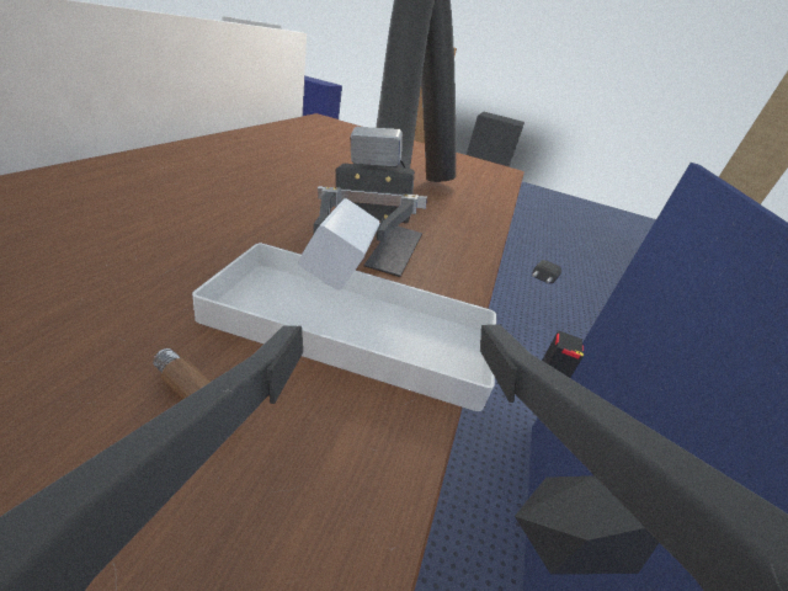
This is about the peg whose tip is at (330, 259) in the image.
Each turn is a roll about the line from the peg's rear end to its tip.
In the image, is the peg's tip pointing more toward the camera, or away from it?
toward

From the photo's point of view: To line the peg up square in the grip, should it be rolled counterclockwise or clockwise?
counterclockwise

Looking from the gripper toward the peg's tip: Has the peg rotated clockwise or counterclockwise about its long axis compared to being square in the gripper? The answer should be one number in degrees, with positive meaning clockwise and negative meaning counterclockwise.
-30
